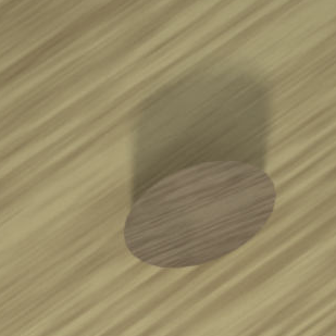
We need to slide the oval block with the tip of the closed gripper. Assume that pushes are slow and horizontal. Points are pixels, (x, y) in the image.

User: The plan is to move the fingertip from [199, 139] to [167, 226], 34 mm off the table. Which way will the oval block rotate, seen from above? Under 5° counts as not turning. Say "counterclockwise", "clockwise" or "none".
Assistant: counterclockwise
